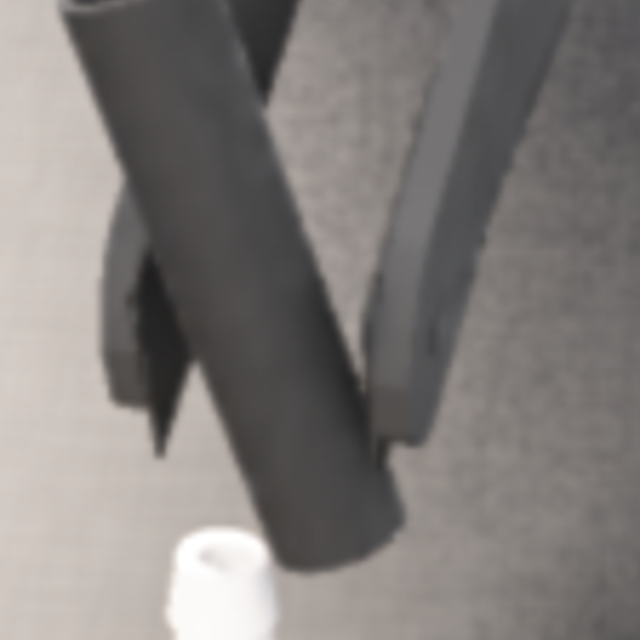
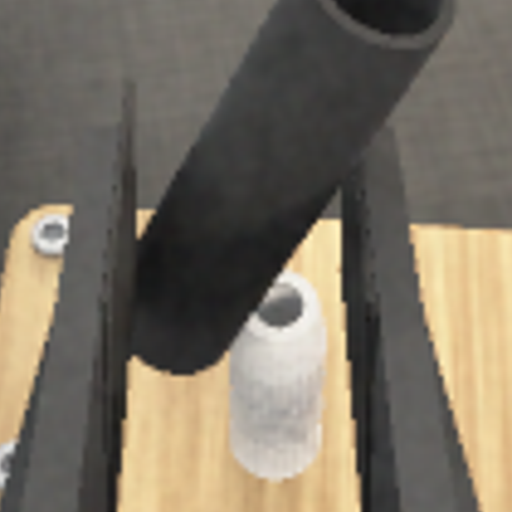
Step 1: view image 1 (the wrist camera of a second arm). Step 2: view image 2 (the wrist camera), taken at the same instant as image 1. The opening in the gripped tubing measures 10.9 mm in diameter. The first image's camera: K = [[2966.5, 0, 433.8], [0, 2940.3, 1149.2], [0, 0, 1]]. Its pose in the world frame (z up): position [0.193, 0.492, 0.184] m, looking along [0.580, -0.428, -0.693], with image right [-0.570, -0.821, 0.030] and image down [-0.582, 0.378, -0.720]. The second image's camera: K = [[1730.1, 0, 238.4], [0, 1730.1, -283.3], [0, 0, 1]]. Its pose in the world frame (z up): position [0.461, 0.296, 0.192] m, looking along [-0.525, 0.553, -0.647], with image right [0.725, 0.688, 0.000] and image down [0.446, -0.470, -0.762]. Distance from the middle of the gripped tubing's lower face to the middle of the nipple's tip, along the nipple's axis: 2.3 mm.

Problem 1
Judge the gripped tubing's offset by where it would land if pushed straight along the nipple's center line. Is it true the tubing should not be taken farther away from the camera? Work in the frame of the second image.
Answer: No
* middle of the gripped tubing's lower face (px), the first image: (340, 536)
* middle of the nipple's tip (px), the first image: (222, 555)
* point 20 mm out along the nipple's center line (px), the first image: (218, 363)
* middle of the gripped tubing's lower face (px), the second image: (171, 313)
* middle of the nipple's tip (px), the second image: (278, 304)
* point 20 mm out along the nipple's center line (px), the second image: (281, 189)
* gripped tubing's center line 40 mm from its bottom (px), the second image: (318, 81)
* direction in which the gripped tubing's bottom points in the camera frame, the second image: [-0.34, 0.71, 0.62]
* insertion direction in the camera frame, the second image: [0.00, 0.76, 0.65]
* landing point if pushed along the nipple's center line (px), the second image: (172, 325)
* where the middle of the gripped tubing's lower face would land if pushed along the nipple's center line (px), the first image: (340, 557)
